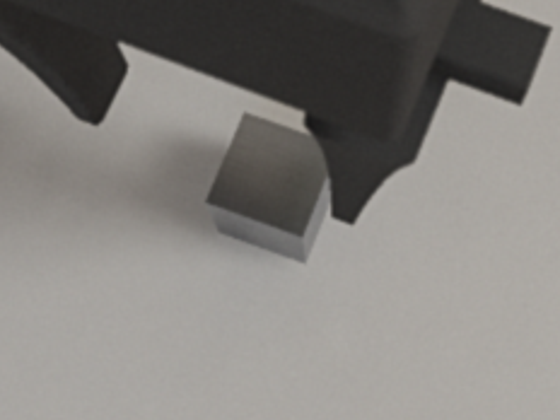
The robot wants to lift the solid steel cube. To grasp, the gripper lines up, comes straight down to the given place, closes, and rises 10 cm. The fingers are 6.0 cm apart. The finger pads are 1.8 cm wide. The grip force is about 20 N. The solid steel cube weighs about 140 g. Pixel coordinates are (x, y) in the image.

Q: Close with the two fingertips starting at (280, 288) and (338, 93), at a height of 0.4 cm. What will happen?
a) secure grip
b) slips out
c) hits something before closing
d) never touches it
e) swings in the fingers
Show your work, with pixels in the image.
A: Way in: clear.
The fingers overlap it by 2.3 cm from their tips.
Width at the pads: 2.6 cm
Once gripped, the pads press on it head-on.
Weight: about 140 g
Center of mass: (276, 190), 0.9 cm horizontally from the middle of where it's gripped
The pads can hold that.
Answer: a
